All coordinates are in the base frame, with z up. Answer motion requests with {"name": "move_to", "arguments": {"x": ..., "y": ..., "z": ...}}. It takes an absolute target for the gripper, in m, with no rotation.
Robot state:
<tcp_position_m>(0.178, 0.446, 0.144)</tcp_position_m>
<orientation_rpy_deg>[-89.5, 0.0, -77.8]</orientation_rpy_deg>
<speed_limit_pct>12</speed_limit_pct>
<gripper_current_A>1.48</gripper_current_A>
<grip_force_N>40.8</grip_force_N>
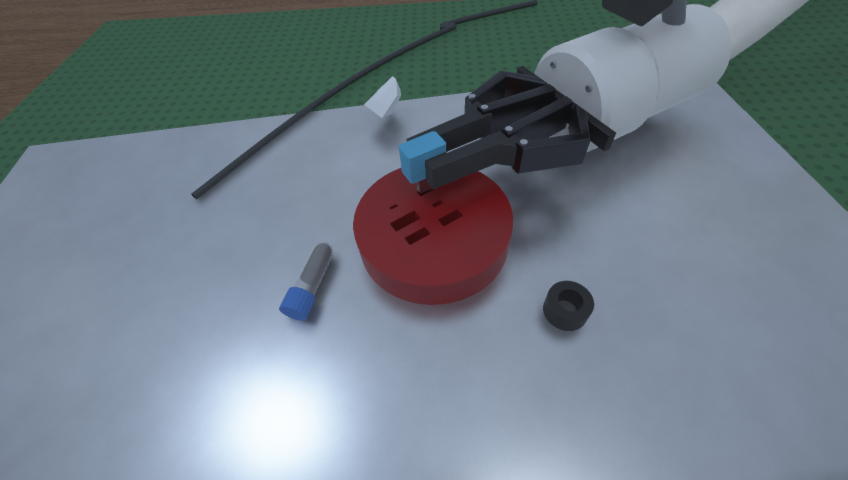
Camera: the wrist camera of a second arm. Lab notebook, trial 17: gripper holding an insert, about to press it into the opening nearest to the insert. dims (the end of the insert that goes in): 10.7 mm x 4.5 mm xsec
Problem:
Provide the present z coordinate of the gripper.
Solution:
0.144
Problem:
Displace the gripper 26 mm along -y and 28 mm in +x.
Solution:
{"name": "move_to", "arguments": {"x": 0.206, "y": 0.420, "z": 0.144}}
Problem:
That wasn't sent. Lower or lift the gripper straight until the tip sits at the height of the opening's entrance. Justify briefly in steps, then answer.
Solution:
Now at (0.178, 0.446, 0.144)
Move by (0.000, 0.000, -0.002)
x: 0.178 + 0.000 = 0.178
y: 0.446 + 0.000 = 0.446
z: 0.144 - 0.002 = 0.142
Answer: {"name": "move_to", "arguments": {"x": 0.178, "y": 0.446, "z": 0.142}}
